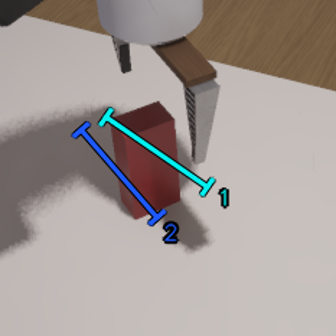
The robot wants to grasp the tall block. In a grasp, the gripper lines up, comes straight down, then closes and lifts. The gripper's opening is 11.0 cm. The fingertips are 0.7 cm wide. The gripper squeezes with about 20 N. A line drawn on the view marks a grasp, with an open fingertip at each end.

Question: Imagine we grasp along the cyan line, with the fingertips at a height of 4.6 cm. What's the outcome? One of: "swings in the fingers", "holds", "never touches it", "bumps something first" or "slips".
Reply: holds
